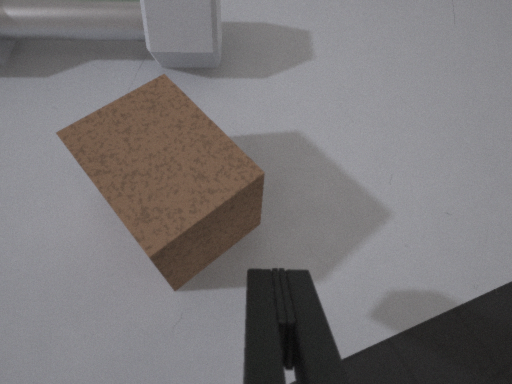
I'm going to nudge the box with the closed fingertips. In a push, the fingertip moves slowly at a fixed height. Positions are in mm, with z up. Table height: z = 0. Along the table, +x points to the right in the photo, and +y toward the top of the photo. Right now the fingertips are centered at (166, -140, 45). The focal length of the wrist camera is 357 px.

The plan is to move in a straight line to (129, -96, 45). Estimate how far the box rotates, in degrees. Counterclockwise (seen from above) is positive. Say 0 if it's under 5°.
0
